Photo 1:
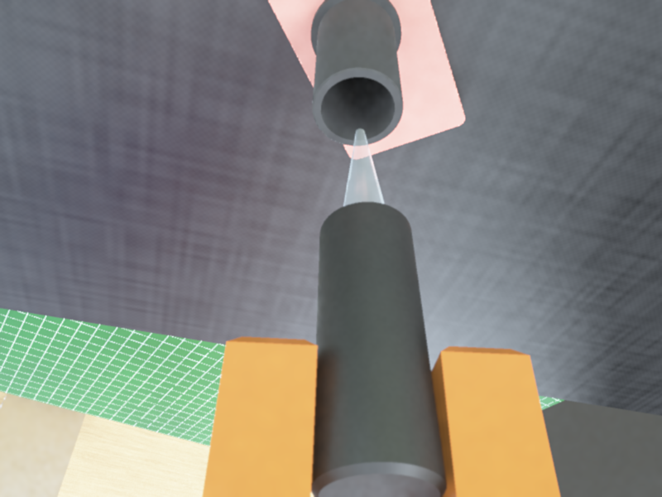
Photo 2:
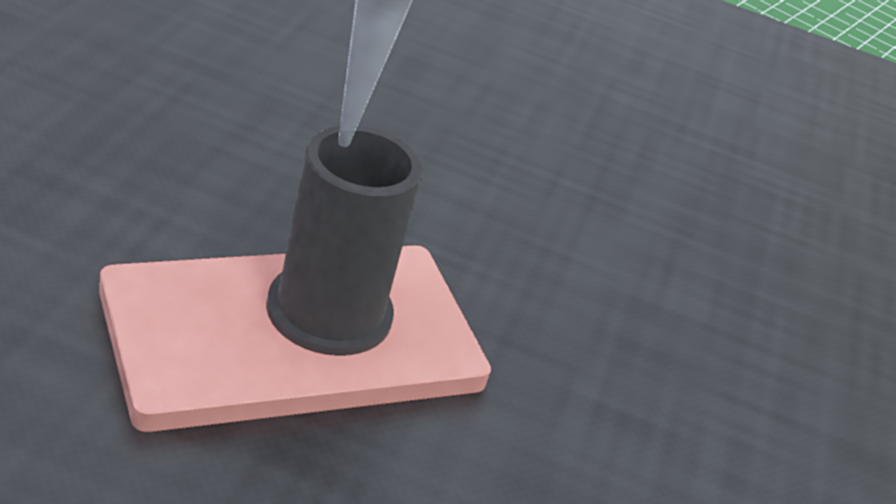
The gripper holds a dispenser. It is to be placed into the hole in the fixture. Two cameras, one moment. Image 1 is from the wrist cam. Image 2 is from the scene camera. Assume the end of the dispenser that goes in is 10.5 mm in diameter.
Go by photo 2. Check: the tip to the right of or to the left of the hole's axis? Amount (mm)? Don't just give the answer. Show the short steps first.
Tip at [343, 143], hole at [365, 158]
Gap along the axis ≈ 2.7 mm
Pushed straight in, it lands at [341, 155]
Its miss has a component of 24.1 px to the left
Scale that way ≈ 5.39 px/mm
Offset = 24.1 / 5.39 = 4.5 mm
Answer: Left, 4.5 mm

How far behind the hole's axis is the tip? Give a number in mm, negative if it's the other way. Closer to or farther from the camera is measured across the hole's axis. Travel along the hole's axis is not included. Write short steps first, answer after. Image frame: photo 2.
Photo 2: tip at [343, 143], hole at [365, 158]
Photo 1: tip at [360, 132], hole at [357, 110]
Let g be the gap along the axis, d the offset away from photo 2's camera, and s the offset to the right in photo 2
s ≈ -4.5 mm
In photo 2 it looks 1.7 mm out along the axis: 0.83 g + 0.56 d + 0.01 s = 1.7
In photo 1 it looks 0.5 mm across the axis (right is positive): -1.0 d + 0.08 s = 0.5
Solving: g = 2.7 mm, d = -0.9 mm
Answer: -0.9

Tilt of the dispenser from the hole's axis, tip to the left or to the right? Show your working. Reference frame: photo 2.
Tip at [343, 143]
20 mm back along its center line: [368, 51]
If it were straight, that would be at [363, 49]
The difference has a component of 5.3 px to the right
At about 5.75 px/mm, that's 5.3 / 5.75 = 0.9 mm
Its rear end leans asin(0.9 / 20) = 3° that way, so its tip points to the left
Answer: Left

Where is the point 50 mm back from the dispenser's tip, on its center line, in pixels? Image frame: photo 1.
[368, 288]

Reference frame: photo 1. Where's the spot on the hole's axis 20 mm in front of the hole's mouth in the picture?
[358, 163]

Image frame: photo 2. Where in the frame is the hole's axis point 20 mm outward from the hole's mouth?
[386, 66]

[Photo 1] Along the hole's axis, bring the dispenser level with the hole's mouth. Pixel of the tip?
[359, 125]

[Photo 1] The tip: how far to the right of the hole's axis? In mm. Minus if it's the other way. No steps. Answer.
0.5
